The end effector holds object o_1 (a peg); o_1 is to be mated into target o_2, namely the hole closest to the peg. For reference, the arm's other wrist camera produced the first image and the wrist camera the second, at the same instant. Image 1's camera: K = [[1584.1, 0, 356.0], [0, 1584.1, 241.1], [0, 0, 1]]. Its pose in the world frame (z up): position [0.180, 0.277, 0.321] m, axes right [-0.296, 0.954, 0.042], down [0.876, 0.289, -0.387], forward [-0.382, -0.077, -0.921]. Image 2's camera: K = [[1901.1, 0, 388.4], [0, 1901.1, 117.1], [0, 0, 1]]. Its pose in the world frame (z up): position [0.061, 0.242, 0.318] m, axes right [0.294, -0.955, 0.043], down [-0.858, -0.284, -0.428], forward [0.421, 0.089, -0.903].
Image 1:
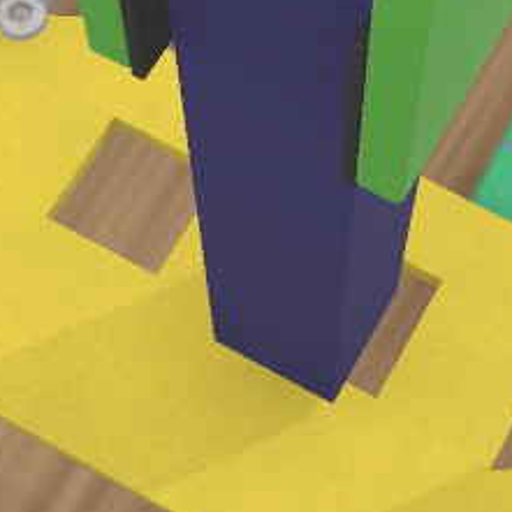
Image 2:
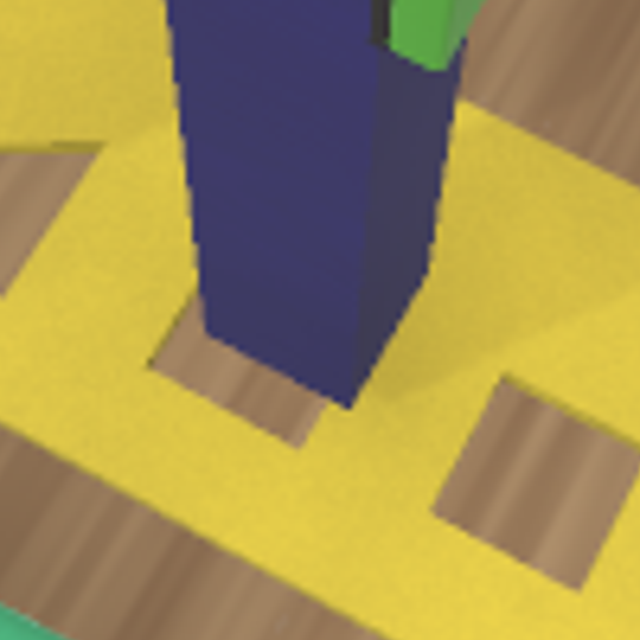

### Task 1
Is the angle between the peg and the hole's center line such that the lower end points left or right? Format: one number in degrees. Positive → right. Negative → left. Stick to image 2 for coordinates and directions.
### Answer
0
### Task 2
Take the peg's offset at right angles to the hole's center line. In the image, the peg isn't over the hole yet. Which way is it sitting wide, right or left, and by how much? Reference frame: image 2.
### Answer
Right, 4.9 mm
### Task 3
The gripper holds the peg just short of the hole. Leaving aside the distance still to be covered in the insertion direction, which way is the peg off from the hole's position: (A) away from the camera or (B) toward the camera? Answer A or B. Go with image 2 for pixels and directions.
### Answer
A
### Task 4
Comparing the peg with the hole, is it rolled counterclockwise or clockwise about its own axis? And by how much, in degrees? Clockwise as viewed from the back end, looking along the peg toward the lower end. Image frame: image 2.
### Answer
0°
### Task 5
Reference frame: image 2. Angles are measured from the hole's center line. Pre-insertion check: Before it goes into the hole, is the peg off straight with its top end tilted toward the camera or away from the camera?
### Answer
Its top end is tilted 2° away from the camera.
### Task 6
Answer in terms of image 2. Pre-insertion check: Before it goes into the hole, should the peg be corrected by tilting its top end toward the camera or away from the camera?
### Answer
Its top end should be tilted 2° toward the camera.
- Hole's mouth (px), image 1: [347, 305]
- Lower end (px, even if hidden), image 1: [306, 317]
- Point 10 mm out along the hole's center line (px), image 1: [350, 274]
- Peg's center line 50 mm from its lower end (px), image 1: [313, 136]
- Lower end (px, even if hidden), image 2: [317, 306]
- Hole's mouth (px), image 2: [266, 333]
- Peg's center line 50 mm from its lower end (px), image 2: [324, 50]
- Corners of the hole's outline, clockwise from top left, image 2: [234, 221], [386, 300], [300, 450], [144, 366]
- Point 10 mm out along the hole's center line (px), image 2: [264, 297]
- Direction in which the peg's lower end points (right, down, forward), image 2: [-0.04, 0.45, 0.89]
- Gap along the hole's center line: 0.0016 m
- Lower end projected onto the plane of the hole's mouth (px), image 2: [317, 311]
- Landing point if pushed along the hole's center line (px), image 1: [306, 322]
